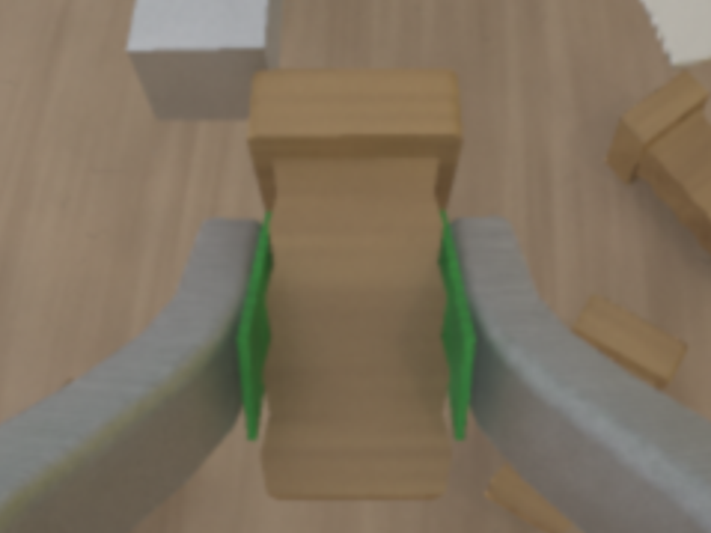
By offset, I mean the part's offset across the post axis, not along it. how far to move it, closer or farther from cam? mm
closer, 6.1 mm
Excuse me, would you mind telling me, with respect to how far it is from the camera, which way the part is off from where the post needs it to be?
Too far from the camera
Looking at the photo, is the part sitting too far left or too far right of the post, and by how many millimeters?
Too far right, 19.4 mm
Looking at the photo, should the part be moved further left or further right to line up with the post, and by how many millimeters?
Further left, 19.4 mm
